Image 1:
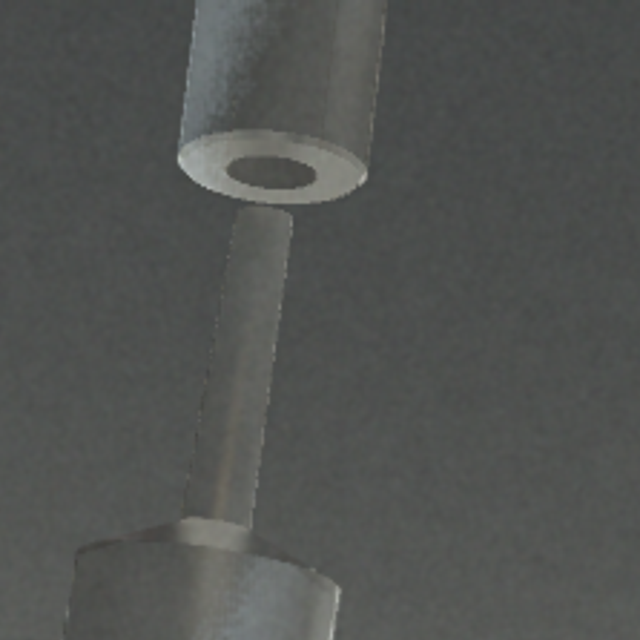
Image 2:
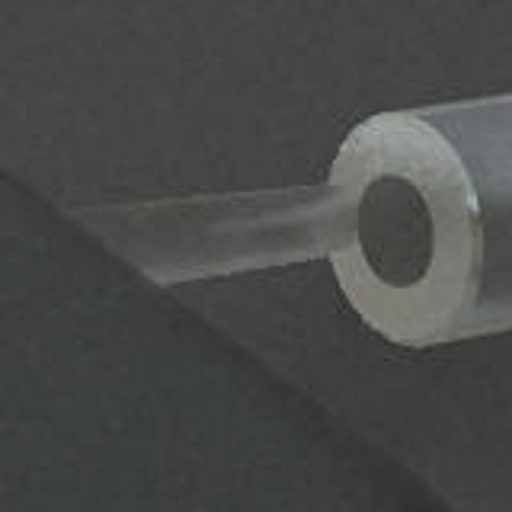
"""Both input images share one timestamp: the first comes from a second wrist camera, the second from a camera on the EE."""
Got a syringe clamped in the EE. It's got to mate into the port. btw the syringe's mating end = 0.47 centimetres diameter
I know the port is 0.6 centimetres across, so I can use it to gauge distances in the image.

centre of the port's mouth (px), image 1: (271, 173)
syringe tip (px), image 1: (264, 216)
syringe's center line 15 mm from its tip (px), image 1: (229, 437)
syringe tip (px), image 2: (335, 219)
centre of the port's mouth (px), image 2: (394, 231)
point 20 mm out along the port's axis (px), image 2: (61, 289)
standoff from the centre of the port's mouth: 2.1 mm
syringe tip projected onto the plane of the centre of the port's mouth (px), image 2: (368, 213)
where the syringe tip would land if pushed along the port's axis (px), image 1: (268, 184)

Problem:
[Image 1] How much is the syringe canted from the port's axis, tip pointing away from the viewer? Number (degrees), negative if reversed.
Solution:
1

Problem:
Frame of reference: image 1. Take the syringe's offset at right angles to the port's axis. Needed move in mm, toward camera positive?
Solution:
2.2 mm

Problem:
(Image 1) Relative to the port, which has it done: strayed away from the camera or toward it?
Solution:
away

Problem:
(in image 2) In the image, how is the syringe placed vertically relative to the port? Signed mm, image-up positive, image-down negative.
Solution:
+1.2 mm

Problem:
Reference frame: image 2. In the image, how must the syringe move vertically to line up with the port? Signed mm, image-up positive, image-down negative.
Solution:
-1.2 mm
